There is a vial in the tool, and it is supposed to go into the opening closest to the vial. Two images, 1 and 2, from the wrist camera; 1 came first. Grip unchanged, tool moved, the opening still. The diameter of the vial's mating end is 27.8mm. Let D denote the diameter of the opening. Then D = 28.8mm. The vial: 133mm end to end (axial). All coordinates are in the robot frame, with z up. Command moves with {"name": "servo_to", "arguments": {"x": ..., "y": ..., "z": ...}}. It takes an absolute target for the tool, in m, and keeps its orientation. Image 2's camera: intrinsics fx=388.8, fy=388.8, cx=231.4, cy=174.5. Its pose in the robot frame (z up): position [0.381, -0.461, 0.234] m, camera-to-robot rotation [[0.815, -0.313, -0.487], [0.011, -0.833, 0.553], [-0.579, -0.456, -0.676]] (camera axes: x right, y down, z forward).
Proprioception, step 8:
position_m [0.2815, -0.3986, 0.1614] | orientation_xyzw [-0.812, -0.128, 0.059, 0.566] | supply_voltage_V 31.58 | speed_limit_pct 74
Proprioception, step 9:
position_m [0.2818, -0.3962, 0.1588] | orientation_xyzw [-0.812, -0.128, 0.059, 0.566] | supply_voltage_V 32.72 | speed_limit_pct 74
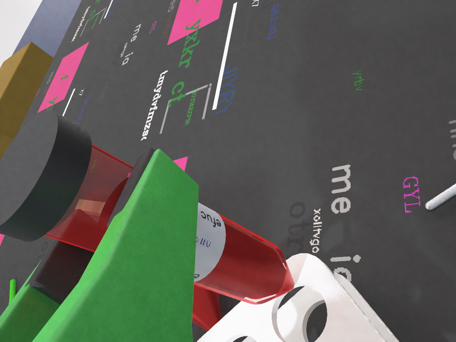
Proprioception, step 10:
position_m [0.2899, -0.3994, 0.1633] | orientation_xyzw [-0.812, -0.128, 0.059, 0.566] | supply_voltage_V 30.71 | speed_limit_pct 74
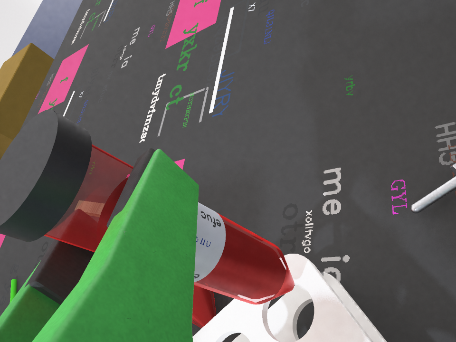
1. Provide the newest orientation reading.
[-0.812, -0.128, 0.059, 0.566]

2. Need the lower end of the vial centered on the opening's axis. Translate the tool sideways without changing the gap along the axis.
{"name": "servo_to", "arguments": {"x": 0.2842, "y": -0.4095, "z": 0.1633}}

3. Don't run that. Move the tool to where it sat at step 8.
{"name": "servo_to", "arguments": {"x": 0.2815, "y": -0.3986, "z": 0.1614}}
